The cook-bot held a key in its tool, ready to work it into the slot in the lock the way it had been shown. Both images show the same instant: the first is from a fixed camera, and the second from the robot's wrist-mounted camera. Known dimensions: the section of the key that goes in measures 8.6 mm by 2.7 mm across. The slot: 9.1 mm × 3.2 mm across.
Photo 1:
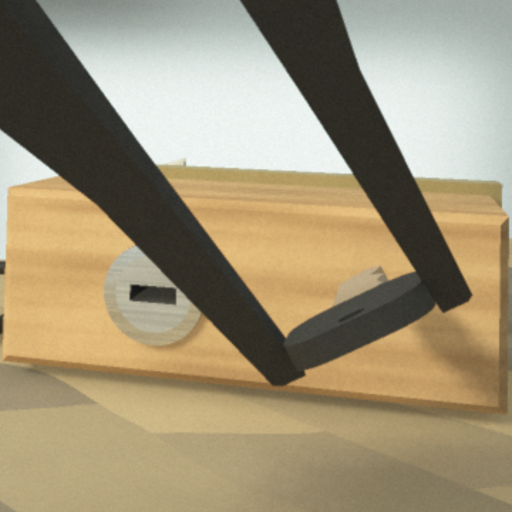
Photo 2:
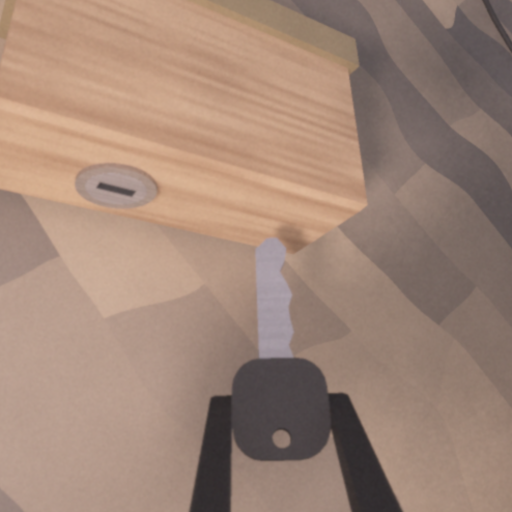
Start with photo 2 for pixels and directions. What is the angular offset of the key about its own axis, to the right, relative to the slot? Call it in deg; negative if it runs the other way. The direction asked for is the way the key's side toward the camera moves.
-30
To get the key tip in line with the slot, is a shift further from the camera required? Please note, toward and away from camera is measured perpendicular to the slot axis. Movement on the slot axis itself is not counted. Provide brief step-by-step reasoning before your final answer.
Photo 2: tip at (271, 240), slot at (116, 189)
Photo 1: tip at (366, 278), slot at (153, 294)
Let g be the gap along the axis, d the offset away from photo 2's camera, and s the offset to the right in photo 2
s ≈ 38.7 mm
In photo 2 it looks 8.7 mm out along the axis: 0.86 g + 0.5 d - 0.08 s = 8.7
In photo 1 it looks 20.4 mm across the axis (down is positive): 0.96 d + 0.28 s = 20.4
Solving: g = 7.9 mm, d = 10.0 mm
So: no
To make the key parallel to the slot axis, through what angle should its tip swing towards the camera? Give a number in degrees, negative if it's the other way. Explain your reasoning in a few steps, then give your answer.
If it were straight, the key would be seen about 65° from end-on
It's seen about 65° from end-on
Its rear end leans 65 - 65 = 0°
So: 0
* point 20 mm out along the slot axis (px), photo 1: (130, 312)
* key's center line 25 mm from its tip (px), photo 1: (362, 301)
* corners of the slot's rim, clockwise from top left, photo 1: (130, 284), (176, 287), (176, 304), (129, 300)
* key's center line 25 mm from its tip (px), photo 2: (276, 336)
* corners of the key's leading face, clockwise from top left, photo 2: (266, 238), (277, 237), (276, 242), (266, 242)
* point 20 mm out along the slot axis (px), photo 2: (108, 266)
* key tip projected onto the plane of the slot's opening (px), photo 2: (270, 212)
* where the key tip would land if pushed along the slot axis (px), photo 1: (367, 272)
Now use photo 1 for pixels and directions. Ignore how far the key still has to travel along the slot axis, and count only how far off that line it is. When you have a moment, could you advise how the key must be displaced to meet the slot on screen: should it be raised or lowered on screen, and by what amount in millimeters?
Lowered, 6.0 mm
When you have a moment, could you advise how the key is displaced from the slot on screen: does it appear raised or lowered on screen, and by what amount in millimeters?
Raised, 6.0 mm
